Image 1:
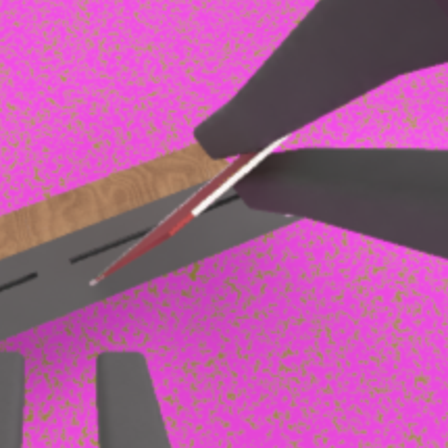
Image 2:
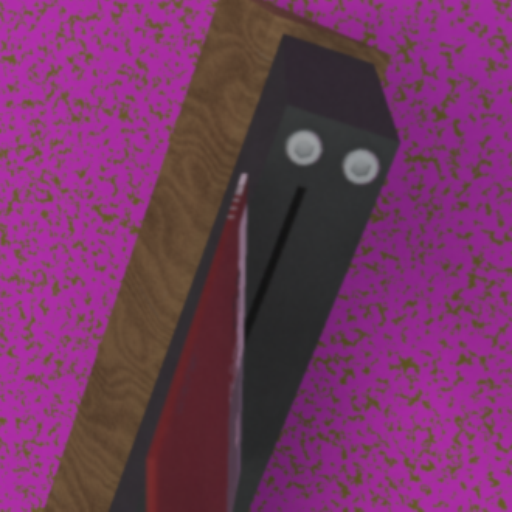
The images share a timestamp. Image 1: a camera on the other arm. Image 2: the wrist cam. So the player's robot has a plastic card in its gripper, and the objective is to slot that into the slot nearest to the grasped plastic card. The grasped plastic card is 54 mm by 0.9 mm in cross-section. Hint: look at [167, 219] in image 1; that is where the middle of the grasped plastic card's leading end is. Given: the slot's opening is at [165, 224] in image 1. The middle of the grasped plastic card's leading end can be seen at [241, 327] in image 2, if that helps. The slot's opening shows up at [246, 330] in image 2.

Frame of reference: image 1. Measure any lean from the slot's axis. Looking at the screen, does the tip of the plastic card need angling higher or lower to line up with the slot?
Higher
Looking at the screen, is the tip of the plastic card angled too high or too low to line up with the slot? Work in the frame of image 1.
Too low
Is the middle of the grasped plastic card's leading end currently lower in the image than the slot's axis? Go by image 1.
No
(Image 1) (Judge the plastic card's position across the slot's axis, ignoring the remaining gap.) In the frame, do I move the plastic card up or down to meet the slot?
down
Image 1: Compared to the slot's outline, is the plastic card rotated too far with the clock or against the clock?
against
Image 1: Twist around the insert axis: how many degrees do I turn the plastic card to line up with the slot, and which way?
18°, clockwise
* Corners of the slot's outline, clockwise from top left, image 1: [73, 257], [250, 188], [252, 193], [74, 262]
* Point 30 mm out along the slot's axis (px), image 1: [198, 215]
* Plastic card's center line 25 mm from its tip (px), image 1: [191, 201]
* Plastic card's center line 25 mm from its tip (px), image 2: [223, 400]
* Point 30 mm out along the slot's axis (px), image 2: [242, 428]
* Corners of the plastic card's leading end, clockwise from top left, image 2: [241, 181], [247, 182], [240, 463], [235, 463]
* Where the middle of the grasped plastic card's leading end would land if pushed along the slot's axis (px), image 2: [241, 324]
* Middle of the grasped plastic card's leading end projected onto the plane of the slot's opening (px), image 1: [166, 219]
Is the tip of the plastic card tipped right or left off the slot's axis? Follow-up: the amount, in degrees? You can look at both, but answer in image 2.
5° right
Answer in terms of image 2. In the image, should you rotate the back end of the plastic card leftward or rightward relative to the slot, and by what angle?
Rightward, 5°
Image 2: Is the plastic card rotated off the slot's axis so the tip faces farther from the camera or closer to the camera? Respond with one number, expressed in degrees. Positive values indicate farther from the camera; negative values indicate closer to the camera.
2
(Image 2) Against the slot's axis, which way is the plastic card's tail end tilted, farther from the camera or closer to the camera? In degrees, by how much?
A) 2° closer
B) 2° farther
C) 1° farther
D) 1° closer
A
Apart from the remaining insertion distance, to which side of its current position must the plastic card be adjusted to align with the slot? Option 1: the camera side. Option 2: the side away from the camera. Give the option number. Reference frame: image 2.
2
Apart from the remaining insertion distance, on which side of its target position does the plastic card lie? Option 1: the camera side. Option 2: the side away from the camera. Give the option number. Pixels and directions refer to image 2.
1
